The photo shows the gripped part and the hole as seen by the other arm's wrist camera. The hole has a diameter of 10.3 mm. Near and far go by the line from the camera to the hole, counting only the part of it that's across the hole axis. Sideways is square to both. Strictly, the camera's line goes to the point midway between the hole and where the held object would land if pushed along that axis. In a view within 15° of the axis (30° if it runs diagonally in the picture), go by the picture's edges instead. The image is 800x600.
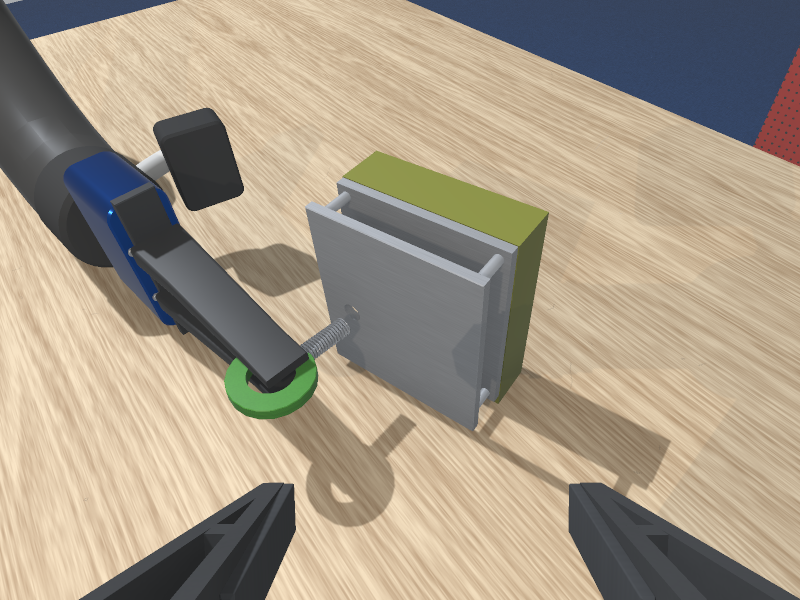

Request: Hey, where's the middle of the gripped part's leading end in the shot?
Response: [344, 325]

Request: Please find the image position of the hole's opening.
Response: [352, 312]

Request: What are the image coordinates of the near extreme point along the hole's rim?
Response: [355, 309]

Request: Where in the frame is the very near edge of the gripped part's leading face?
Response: [347, 322]

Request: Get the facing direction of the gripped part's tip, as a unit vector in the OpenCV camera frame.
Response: [0.68, -0.51, 0.52]

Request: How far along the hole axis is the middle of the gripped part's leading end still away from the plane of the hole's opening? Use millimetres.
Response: 8.8 mm

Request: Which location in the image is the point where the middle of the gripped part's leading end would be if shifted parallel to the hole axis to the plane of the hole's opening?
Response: [355, 314]

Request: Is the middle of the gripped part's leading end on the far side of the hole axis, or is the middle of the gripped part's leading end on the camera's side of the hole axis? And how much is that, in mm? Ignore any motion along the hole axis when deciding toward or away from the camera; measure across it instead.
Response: camera's side, 0.7 mm
